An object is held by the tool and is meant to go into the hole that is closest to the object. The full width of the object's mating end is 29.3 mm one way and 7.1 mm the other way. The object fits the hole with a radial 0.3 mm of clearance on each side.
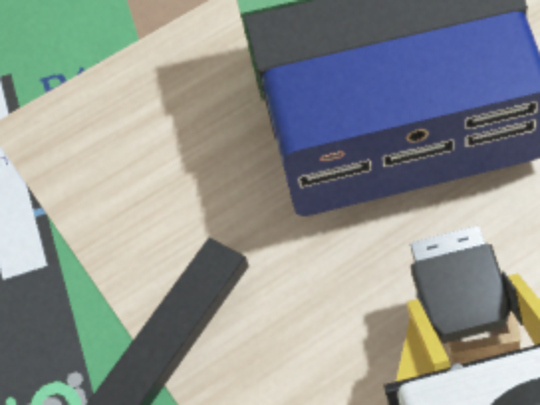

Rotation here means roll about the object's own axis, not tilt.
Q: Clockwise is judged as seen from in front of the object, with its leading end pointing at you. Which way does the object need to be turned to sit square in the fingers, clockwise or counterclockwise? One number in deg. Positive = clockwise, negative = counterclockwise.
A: 0
